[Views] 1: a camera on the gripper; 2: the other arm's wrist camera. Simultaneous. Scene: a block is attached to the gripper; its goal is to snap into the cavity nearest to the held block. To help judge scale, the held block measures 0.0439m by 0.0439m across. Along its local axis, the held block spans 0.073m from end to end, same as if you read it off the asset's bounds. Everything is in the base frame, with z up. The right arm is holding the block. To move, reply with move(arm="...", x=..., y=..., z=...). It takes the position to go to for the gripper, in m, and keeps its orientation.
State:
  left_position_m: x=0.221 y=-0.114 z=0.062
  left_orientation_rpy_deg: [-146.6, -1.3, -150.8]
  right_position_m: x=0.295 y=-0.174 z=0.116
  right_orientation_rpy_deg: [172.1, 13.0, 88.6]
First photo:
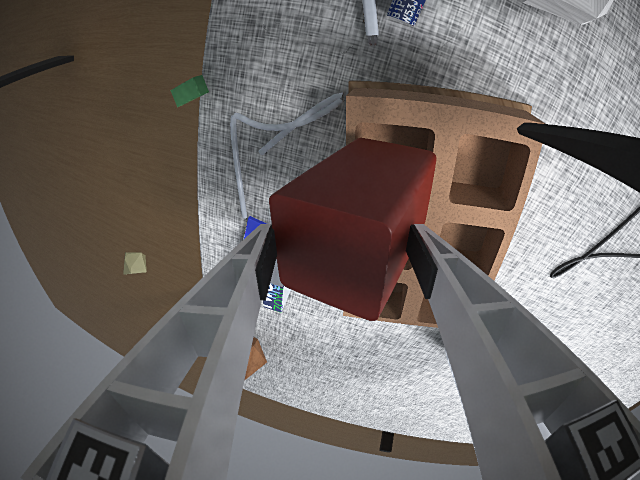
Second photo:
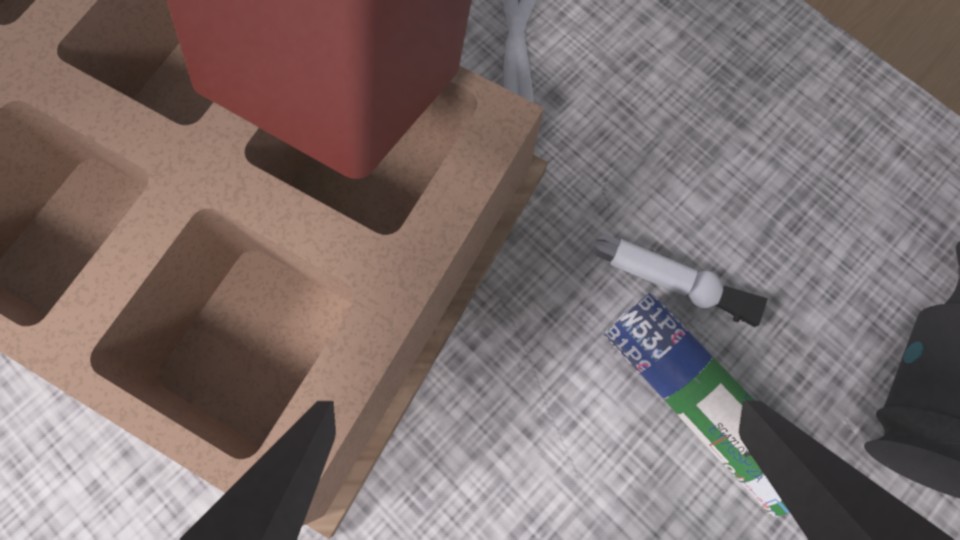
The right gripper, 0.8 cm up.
move(arm="right", x=0.295, y=-0.174, z=0.124)
